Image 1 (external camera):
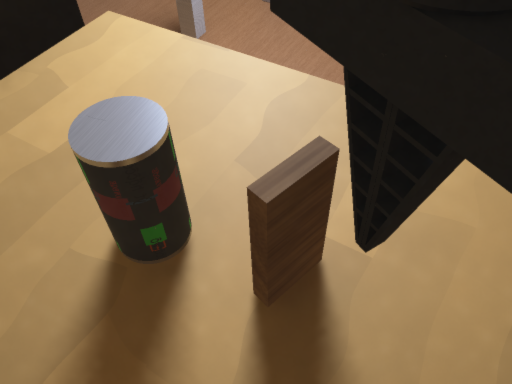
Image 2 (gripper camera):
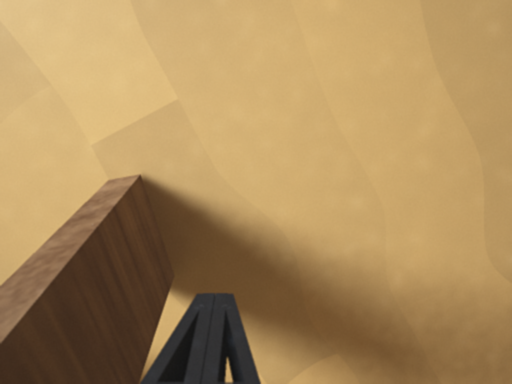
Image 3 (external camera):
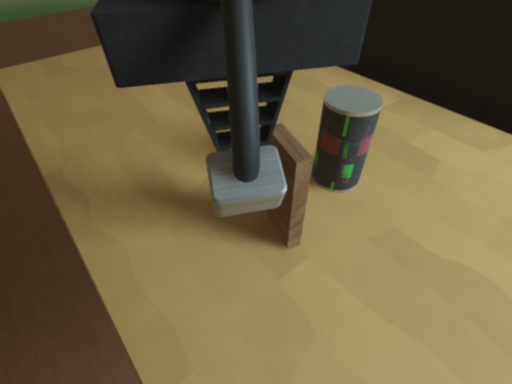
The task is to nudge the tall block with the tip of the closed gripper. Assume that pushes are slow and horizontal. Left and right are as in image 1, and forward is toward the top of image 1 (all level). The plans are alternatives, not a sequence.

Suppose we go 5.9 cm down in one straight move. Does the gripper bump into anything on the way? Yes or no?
No

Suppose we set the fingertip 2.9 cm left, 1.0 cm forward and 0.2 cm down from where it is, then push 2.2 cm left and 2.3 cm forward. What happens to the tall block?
It starts to tip over.

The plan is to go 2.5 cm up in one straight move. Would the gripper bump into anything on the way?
No.

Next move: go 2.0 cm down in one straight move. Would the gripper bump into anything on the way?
No
